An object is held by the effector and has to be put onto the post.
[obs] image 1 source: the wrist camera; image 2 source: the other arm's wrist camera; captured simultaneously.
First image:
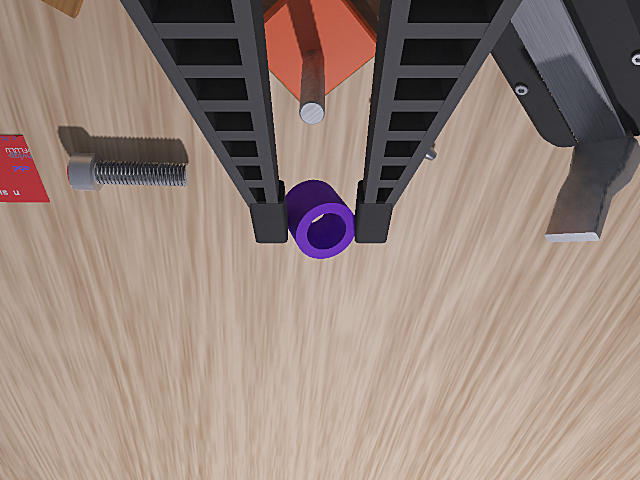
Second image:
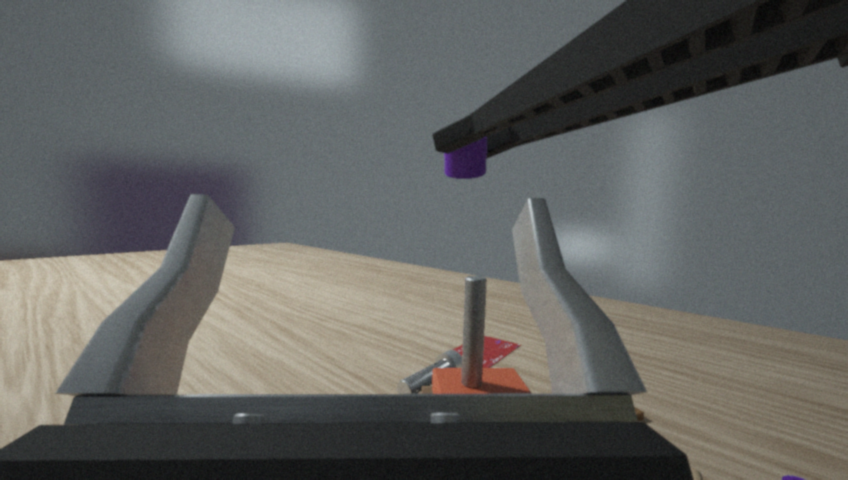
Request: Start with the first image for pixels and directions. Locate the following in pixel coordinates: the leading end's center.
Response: [309, 206]

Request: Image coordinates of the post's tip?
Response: [312, 113]

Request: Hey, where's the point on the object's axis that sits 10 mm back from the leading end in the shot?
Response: [320, 222]

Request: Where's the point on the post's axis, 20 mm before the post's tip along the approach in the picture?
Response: [311, 142]

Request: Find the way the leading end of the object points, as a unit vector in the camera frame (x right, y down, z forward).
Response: [-0.32, -0.50, 0.80]

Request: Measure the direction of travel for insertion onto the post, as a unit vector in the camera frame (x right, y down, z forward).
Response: [0.00, -0.66, 0.75]

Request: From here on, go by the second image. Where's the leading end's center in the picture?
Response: [465, 173]

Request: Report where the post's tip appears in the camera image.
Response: [475, 277]

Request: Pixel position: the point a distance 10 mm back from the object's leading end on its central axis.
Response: [465, 150]

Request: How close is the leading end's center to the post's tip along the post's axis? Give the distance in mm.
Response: 45.1 mm

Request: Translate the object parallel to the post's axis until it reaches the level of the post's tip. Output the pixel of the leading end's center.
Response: [461, 275]

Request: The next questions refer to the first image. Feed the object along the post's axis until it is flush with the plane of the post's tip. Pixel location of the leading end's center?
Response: [311, 131]

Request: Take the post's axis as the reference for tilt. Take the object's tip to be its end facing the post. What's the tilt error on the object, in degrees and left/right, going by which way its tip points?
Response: 19° left

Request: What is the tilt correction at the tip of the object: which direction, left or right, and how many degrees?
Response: Right, 19°

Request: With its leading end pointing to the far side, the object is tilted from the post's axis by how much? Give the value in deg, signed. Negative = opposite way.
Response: 10

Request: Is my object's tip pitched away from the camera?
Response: Yes.

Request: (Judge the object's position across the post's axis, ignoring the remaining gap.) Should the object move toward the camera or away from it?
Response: toward
